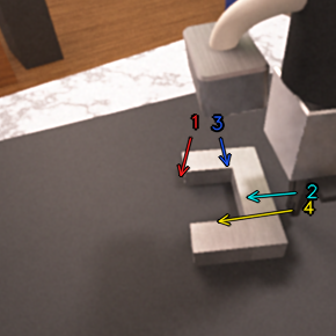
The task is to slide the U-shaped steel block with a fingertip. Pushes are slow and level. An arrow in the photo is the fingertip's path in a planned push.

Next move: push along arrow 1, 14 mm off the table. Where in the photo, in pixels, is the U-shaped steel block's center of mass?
(235, 198)

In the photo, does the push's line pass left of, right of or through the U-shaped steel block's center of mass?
Left of it

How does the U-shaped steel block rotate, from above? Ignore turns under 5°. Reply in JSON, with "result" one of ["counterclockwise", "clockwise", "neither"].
{"result": "counterclockwise"}
